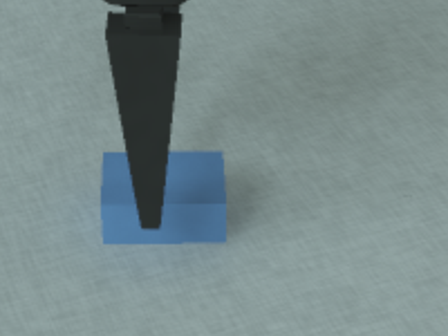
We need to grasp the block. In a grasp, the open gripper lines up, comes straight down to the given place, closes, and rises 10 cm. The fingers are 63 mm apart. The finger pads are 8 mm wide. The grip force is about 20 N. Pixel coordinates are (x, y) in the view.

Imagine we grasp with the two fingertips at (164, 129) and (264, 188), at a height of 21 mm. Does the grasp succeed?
No.
